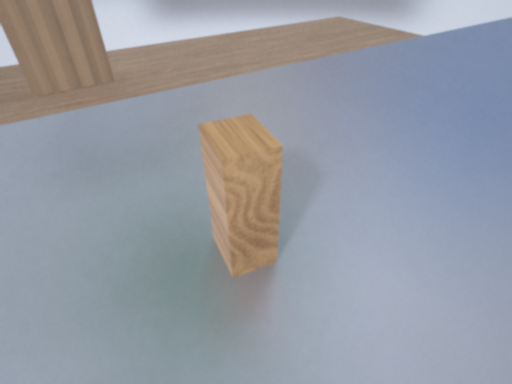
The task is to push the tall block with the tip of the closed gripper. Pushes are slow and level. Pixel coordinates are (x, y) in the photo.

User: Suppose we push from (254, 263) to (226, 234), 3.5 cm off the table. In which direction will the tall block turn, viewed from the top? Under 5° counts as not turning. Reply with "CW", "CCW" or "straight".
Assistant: CW
